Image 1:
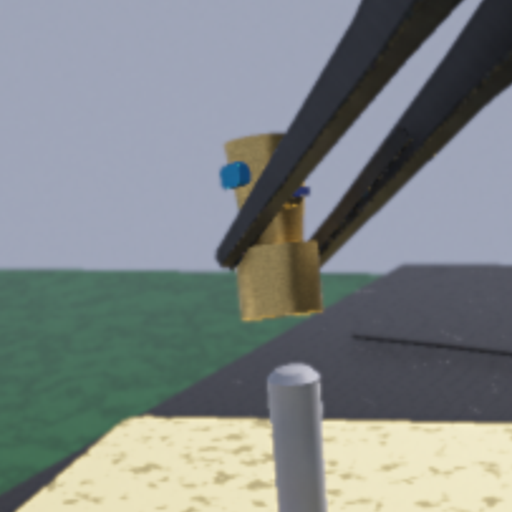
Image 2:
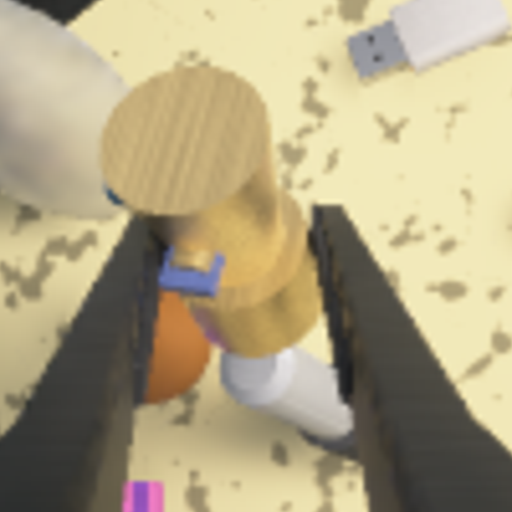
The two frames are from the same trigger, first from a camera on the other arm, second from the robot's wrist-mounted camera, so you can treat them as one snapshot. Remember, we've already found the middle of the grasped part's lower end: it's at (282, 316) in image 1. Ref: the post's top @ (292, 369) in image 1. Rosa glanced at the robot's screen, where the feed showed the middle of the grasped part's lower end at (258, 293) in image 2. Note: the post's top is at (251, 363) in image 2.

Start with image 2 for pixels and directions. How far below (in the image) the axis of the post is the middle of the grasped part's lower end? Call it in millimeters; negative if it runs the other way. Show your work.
Leading end at (258, 293), post at (251, 363)
Gap along the axis ≈ 9.9 mm
Pushed straight on, it lands at (282, 310)
Its miss has a component of 50.2 px toward the top of the picture
Scale that way ≈ 7.12 px/mm
Offset = 50.2 / 7.12 = 7.1 mm
Final answer: -7.1

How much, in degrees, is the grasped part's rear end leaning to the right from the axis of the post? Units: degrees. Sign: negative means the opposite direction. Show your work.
Leading end at (258, 293)
30 mm back along its center line: (202, 178)
If it were straight, that would be at (167, 228)
The difference has a component of 33.2 px to the right
At about 8.55 px/mm, that's 33.2 / 8.55 = 3.9 mm
Its rear end leans asin(3.9 / 30) = 7° that way, so its leading end points to the left
Final answer: 7

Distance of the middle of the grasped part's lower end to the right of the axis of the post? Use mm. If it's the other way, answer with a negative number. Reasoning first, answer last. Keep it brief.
Leading end at (258, 293), post at (251, 363)
Gap along the axis ≈ 9.9 mm
Pushed straight on, it lands at (282, 310)
Its miss has a component of 32.1 px to the right
Scale that way ≈ 6.84 px/mm
Offset = 32.1 / 6.84 = 4.7 mm
Final answer: 4.7

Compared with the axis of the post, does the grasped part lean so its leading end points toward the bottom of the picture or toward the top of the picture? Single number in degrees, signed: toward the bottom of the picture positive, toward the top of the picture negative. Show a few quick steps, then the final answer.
Leading end at (258, 293)
30 mm back along its center line: (202, 178)
If it were straight, that would be at (167, 228)
The difference has a component of 47.2 px toward the top of the picture
At about 8.68 px/mm, that's 47.2 / 8.68 = 5.4 mm
Its rear end leans asin(5.4 / 30) = 10° that way, so its leading end points toward the bottom of the picture
Final answer: 10
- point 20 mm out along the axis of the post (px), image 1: (285, 277)
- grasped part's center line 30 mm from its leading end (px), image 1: (268, 178)
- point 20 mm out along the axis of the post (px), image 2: (196, 333)
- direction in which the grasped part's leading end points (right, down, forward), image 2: [0.24, 0.52, 0.82]
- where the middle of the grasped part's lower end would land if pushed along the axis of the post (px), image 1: (285, 359)

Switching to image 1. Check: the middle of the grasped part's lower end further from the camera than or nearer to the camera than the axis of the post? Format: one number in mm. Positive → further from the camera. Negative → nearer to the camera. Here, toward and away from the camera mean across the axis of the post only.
8.4

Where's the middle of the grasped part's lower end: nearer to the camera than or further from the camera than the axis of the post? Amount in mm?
further, 8.4 mm

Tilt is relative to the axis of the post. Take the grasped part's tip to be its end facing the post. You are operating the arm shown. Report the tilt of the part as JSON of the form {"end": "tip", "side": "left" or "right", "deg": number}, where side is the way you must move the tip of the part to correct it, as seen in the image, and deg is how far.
{"end": "tip", "side": "left", "deg": 2}

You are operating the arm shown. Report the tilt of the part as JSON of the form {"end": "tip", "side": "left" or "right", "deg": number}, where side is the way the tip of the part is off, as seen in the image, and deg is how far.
{"end": "tip", "side": "right", "deg": 2}
